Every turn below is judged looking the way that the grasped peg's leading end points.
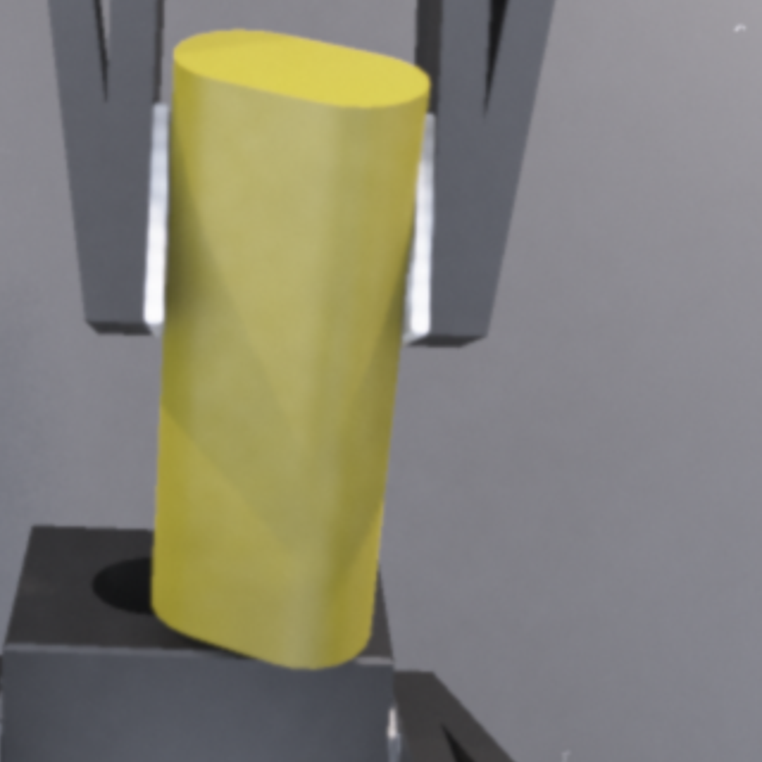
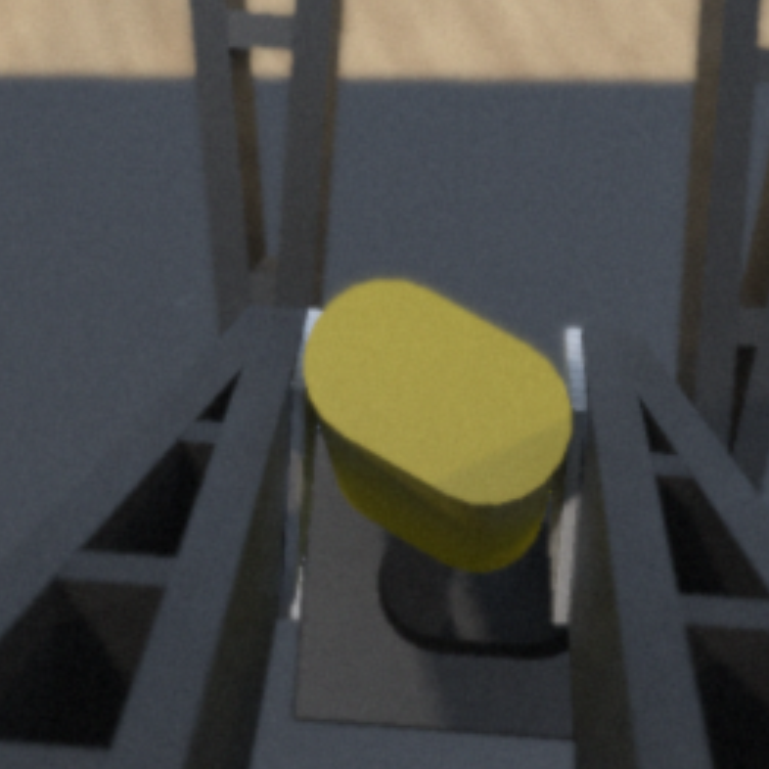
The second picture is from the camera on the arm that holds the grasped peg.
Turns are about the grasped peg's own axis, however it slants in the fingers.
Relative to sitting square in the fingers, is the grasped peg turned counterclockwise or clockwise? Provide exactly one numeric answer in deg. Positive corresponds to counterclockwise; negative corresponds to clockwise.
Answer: -26
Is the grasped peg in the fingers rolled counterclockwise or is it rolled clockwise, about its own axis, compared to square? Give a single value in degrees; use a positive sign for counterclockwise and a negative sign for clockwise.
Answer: -26
